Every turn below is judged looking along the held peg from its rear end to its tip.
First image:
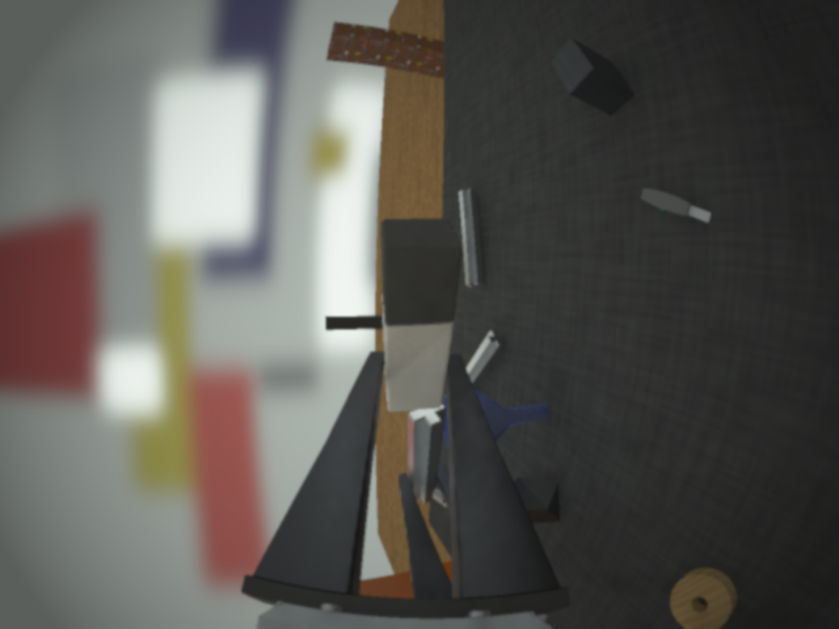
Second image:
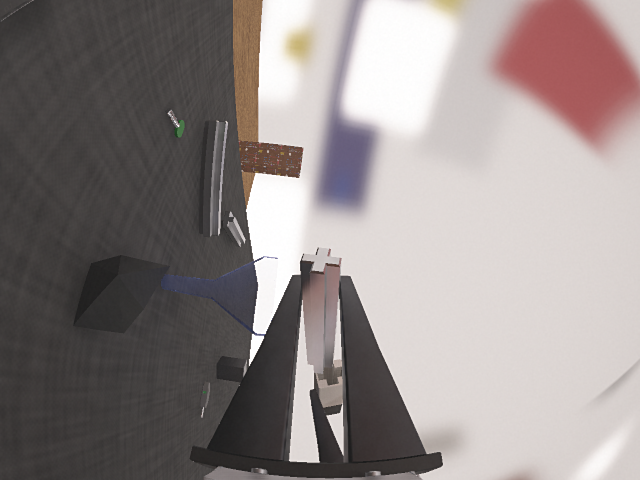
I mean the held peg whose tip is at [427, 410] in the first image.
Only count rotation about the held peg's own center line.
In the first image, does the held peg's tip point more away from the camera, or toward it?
Toward
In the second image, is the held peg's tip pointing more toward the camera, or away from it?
Away
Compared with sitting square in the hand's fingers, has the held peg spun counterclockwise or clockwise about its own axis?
Clockwise
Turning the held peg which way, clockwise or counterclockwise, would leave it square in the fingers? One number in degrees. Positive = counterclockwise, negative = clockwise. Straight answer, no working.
9.4
